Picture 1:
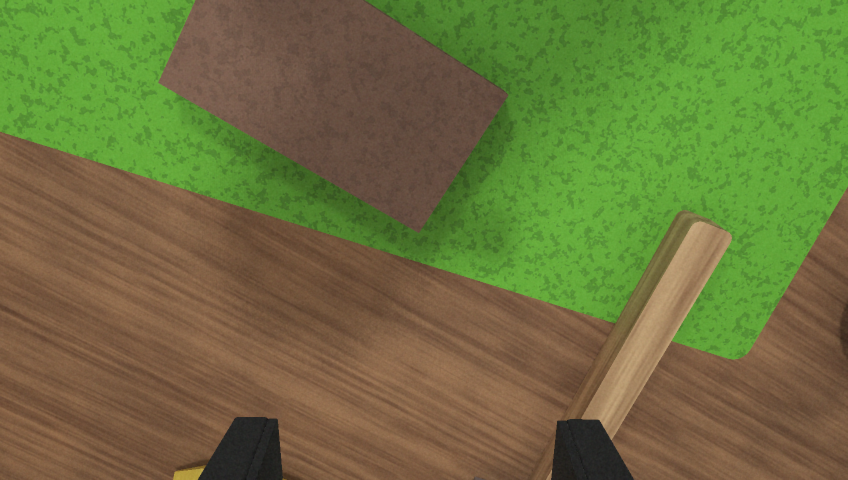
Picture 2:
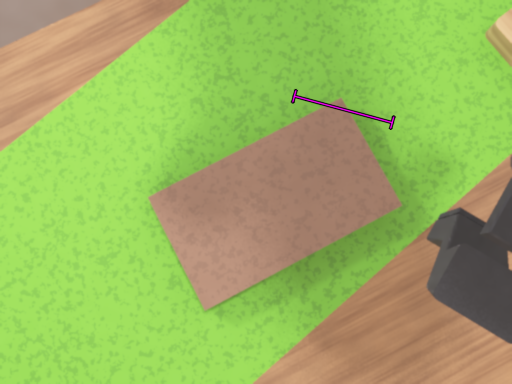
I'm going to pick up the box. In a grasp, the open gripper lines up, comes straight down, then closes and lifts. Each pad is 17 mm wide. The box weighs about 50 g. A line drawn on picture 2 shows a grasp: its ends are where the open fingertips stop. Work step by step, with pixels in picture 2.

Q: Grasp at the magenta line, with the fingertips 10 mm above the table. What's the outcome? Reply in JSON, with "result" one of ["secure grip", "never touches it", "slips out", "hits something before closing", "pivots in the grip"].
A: Open fingertips: (294, 96) and (392, 122)
Way in: clear.
The fingers overlap it by 11 mm from their tips.
They meet a corner or a slope.
That's too steep for friction to hold.
Answer: {"result": "slips out"}
